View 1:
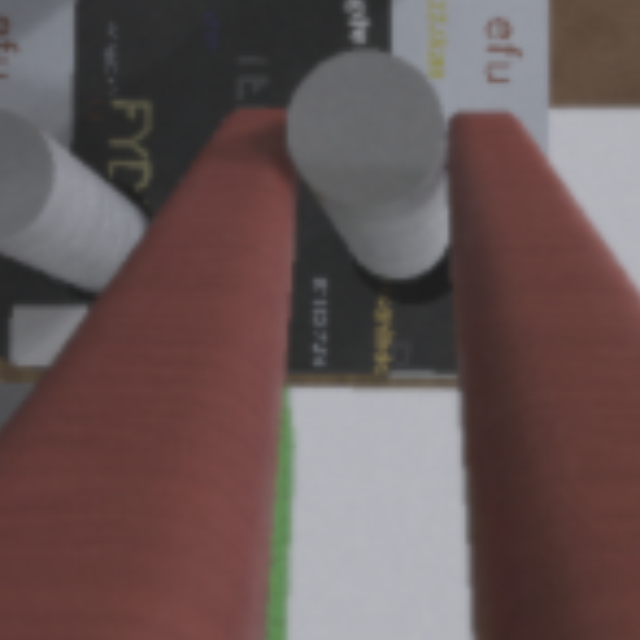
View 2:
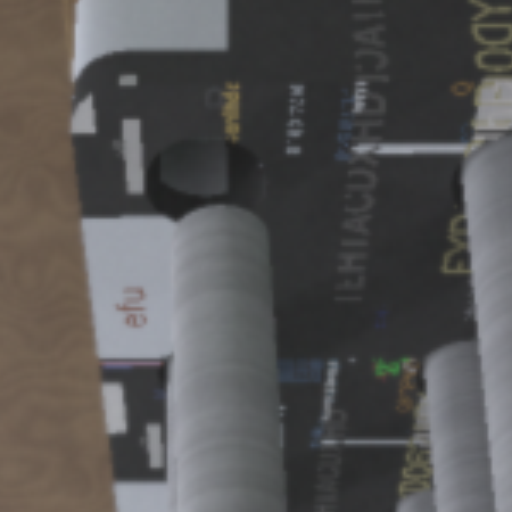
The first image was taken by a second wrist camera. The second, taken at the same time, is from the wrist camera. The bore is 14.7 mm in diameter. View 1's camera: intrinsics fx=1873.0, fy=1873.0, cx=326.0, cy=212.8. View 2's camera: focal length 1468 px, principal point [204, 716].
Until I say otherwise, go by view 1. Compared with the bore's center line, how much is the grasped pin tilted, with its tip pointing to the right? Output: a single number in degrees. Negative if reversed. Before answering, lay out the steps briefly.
Tip at [397, 225]
50 mm back along its center line: [376, 162]
If it were straight, that would be at [395, 161]
The difference has a component of 18.3 px to the left
At about 12.02 px/mm, that's 18.3 / 12.02 = 1.5 mm
Its tail end leans asin(1.5 / 50) = 2° that way, so its tip points to the right
Answer: 2
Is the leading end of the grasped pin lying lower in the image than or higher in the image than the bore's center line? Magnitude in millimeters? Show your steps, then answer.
Tip at [397, 225], bore at [412, 240]
Gap along the axis ≈ 8.1 mm
Pushed straight in, it lands at [398, 233]
Its miss has a component of 7.4 px toward the top of the picture
Scale that way ≈ 8.73 px/mm
Offset = 7.4 / 8.73 = 0.8 mm
Answer: higher, 0.8 mm
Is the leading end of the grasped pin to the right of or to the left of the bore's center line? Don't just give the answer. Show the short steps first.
Tip at [397, 225], bore at [412, 240]
Gap along the axis ≈ 8.1 mm
Pushed straight in, it lands at [398, 233]
Its miss has a component of 13.8 px to the left
Scale that way ≈ 8.78 px/mm
Offset = 13.8 / 8.78 = 1.6 mm
Answer: left
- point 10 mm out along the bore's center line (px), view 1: [412, 231]
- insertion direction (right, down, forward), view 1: [0.04, 0.11, 0.99]
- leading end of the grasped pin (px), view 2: [219, 241]
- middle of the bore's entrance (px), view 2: [205, 184]
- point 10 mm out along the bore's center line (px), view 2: [206, 249]
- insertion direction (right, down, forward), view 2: [0.00, -0.91, 0.42]
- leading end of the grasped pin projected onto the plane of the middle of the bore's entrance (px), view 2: [219, 189]
